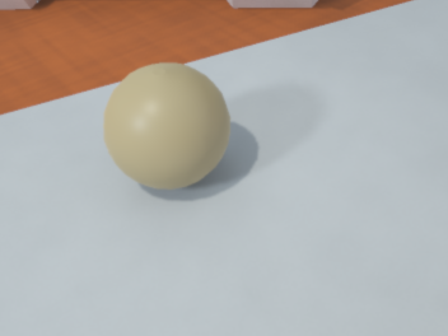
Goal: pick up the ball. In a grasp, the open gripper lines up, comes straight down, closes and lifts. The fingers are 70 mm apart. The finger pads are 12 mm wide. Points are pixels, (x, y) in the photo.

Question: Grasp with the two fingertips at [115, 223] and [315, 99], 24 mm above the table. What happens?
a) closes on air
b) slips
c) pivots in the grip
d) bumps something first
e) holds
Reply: a
